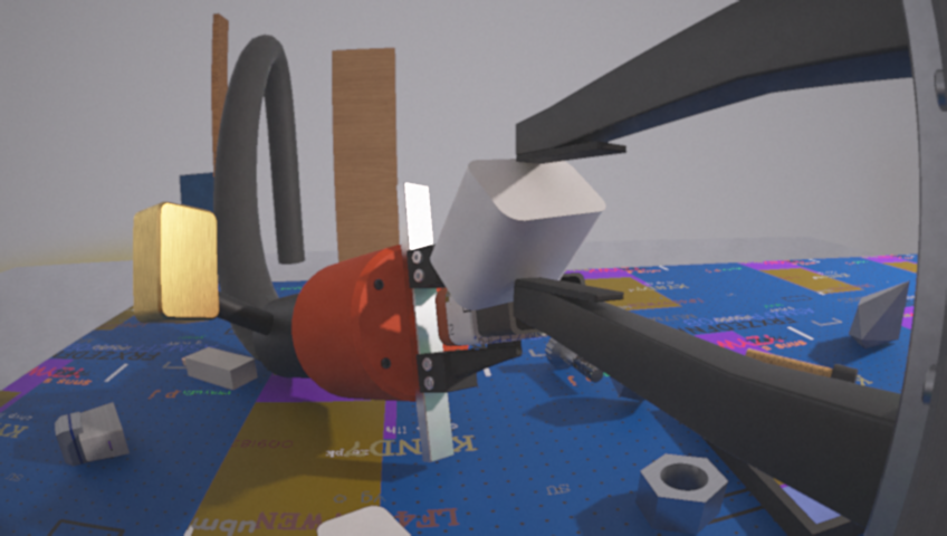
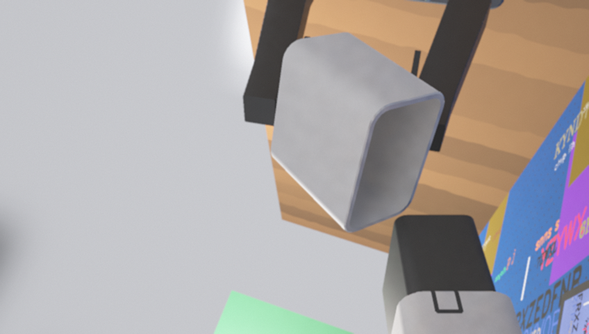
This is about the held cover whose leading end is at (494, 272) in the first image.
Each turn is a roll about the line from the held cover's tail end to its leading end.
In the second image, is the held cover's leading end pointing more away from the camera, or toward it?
Toward
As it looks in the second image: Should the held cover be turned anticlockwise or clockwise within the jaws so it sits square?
Anticlockwise
